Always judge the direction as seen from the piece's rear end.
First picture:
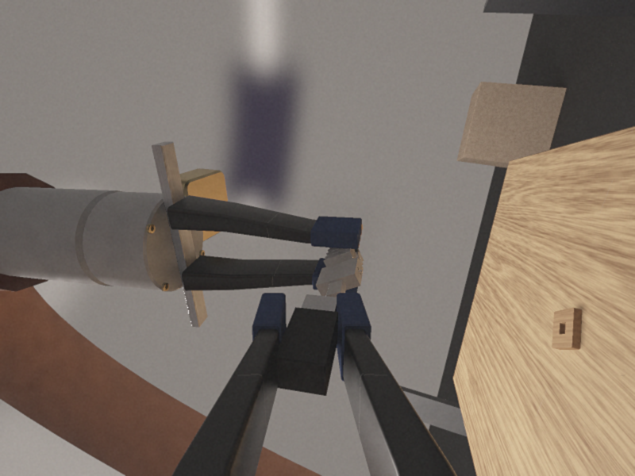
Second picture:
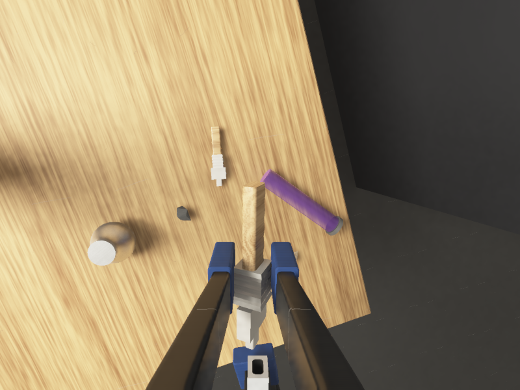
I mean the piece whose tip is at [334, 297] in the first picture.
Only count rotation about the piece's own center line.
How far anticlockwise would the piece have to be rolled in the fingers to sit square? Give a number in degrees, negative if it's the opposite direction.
24
